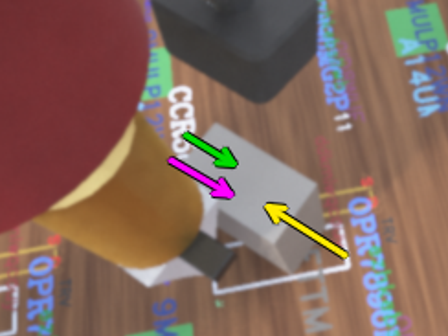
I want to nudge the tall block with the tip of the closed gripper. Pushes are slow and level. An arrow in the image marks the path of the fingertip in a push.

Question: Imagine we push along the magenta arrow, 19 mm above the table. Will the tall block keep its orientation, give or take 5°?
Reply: Yes
